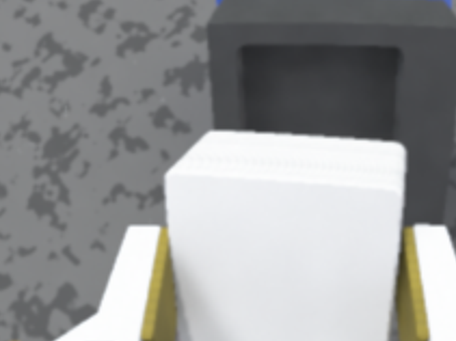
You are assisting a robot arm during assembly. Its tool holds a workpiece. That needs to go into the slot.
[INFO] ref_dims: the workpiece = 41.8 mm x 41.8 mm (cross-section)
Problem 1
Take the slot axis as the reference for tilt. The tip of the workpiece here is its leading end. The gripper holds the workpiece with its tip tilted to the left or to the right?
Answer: The tip is tilted to the right.

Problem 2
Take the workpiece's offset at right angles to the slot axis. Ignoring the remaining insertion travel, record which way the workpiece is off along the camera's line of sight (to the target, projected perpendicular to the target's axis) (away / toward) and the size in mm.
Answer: Away, 7.2 mm

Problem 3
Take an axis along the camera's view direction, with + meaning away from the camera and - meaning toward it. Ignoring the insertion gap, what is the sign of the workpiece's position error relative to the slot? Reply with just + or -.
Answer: +

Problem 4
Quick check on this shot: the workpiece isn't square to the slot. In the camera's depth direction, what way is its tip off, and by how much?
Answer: Away from the camera, 7.9°

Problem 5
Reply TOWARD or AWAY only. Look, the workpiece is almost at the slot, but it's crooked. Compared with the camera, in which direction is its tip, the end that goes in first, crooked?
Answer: AWAY

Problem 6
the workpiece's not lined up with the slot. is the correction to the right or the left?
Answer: to the right

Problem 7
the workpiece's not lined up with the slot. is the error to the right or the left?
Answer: to the left

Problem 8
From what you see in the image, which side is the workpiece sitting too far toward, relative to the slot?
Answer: The left
